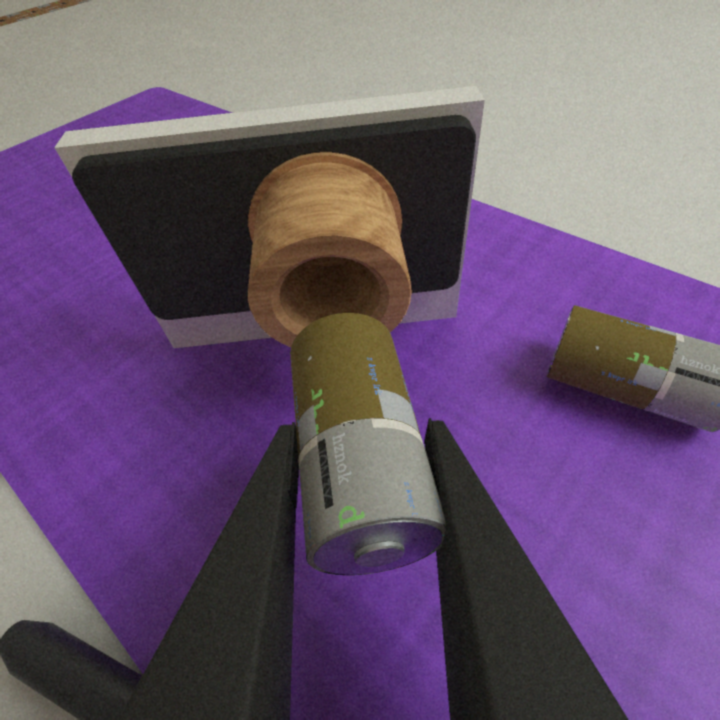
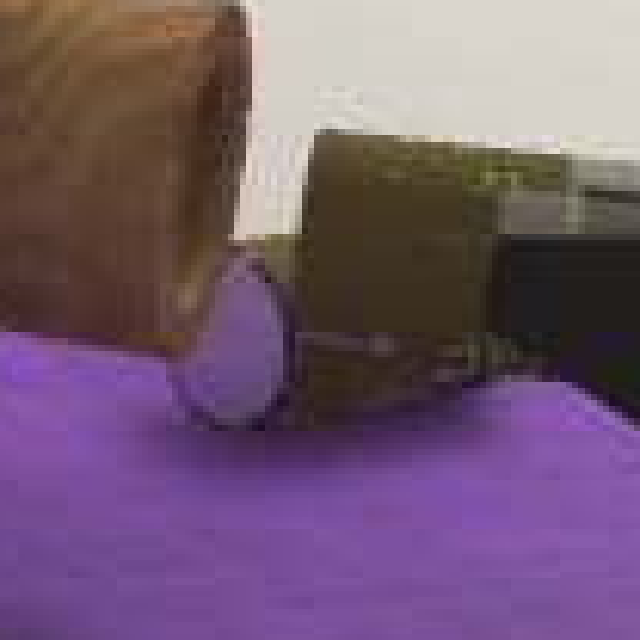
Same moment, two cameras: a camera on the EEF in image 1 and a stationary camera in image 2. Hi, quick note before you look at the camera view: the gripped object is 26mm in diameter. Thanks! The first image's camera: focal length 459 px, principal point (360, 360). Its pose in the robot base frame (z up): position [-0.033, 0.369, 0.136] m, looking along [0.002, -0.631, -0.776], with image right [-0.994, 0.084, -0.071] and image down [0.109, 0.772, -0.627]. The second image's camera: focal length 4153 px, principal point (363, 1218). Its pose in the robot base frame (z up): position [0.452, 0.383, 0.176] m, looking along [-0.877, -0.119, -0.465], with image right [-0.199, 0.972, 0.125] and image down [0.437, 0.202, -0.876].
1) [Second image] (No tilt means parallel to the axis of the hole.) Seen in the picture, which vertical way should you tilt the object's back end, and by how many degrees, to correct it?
Down, 4°
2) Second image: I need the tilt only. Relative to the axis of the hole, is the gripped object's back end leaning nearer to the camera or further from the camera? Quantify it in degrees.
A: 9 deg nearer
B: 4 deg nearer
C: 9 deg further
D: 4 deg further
D
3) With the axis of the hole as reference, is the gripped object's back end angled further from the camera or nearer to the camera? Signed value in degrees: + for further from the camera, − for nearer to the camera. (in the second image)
4
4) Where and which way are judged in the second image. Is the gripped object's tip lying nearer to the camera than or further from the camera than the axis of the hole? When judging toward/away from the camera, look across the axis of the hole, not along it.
further
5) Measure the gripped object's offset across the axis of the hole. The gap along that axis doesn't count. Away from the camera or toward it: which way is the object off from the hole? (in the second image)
away
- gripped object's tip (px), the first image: (342, 350)
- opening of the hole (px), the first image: (331, 302)
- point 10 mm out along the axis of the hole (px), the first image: (332, 330)
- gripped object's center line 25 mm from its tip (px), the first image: (357, 433)
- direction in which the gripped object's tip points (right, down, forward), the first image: [-0.16, -0.73, 0.67]
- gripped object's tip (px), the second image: (307, 241)
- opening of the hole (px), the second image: (208, 182)
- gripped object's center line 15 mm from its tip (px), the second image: (433, 255)
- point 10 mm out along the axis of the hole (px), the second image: (290, 197)
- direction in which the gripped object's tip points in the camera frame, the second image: [-0.99, -0.12, 0.07]
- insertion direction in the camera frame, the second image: [-0.97, -0.20, 0.12]
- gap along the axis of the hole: 12 mm
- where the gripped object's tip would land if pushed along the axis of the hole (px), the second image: (206, 223)
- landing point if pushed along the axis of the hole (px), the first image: (339, 316)
